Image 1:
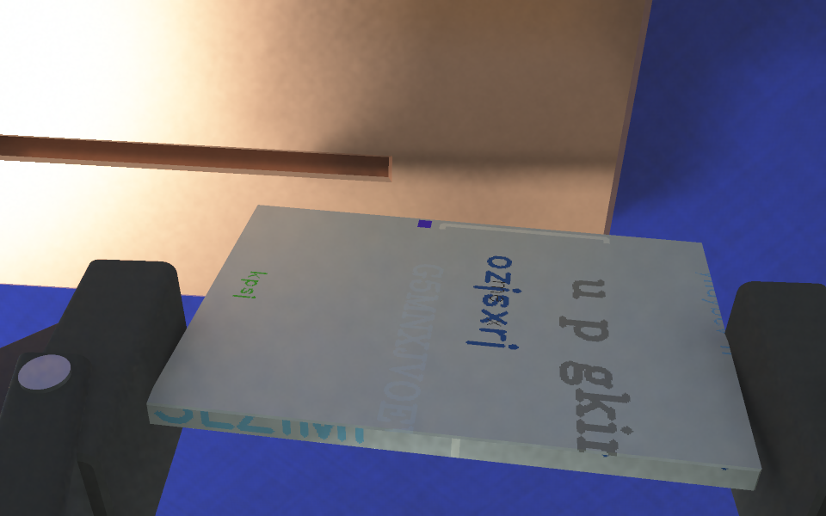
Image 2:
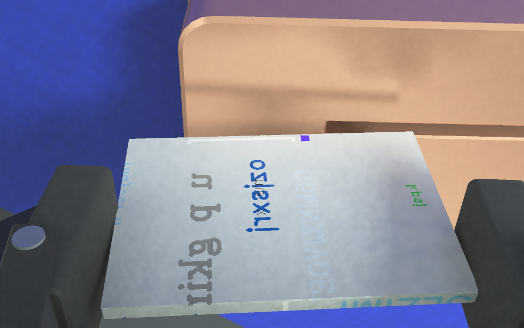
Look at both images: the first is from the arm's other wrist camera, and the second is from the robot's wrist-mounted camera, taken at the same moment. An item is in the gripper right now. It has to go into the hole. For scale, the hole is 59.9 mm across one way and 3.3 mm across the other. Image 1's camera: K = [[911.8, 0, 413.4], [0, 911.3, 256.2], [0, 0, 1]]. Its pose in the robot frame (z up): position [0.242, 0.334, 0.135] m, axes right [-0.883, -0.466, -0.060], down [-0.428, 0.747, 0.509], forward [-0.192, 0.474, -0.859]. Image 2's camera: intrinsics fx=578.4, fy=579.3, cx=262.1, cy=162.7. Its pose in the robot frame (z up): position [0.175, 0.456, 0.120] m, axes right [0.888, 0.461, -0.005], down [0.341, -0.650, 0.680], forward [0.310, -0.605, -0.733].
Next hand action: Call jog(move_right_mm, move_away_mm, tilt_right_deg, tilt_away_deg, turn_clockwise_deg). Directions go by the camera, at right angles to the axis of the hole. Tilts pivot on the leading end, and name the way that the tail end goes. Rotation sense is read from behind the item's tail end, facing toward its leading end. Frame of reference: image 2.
jog(39.0, 17.0, -3, -4, 1)
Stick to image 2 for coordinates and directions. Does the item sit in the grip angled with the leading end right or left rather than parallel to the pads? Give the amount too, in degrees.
Left, 6 deg
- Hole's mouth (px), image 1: (179, 157)
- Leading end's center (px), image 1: (474, 231)
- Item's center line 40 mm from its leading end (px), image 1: (443, 436)
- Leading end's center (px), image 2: (272, 139)
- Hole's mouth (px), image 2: (457, 131)
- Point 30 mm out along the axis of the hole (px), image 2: (498, 223)
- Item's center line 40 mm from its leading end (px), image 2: (292, 298)
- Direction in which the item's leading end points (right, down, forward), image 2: [-0.07, -0.66, 0.75]
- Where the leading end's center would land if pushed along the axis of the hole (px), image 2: (272, 114)
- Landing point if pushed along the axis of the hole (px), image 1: (474, 194)
